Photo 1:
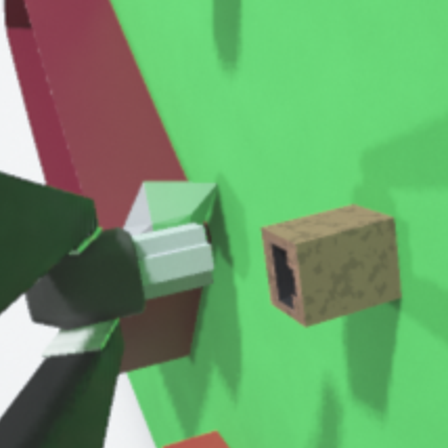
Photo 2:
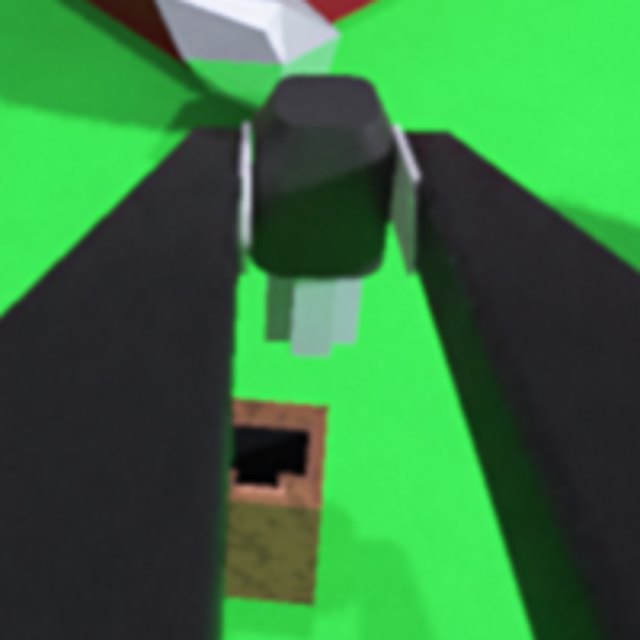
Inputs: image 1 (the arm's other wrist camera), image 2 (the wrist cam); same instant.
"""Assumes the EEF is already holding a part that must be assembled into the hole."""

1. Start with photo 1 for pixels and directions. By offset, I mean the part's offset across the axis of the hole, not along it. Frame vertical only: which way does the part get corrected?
Toward the bottom
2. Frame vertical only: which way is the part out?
Toward the top
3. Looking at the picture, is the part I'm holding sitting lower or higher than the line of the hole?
higher
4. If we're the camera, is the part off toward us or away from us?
away from us
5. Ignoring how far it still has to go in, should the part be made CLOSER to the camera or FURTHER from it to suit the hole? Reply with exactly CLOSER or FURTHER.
CLOSER
